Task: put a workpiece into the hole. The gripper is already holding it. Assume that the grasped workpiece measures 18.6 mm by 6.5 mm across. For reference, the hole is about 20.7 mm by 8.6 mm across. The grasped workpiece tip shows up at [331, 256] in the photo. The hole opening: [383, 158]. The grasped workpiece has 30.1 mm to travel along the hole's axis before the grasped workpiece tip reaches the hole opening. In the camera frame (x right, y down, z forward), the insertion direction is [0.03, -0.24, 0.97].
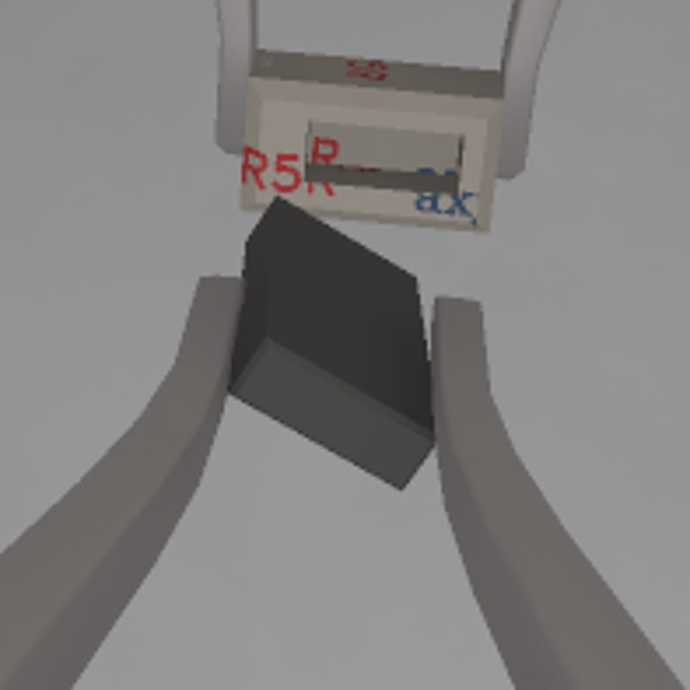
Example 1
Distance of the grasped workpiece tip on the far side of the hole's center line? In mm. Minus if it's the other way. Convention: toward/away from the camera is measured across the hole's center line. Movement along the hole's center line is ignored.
1.3
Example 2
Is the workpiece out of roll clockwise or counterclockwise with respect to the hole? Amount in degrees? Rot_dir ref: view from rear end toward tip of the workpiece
27.8 deg clockwise
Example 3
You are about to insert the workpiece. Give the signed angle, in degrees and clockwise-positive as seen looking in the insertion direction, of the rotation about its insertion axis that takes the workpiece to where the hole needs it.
-27.8°
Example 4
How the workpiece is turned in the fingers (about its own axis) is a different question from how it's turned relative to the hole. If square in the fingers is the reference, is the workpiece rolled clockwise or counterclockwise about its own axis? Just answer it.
Clockwise
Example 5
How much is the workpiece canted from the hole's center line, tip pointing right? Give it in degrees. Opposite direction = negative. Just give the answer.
-3.0
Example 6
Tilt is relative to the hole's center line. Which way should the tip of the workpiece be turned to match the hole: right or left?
Right
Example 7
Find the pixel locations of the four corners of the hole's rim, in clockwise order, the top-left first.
[308, 120], [464, 135], [458, 196], [303, 181]
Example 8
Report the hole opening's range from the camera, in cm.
19.4 cm
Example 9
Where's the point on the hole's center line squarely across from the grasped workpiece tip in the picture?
[381, 249]
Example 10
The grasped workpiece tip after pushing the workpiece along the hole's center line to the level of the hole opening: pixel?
[341, 165]
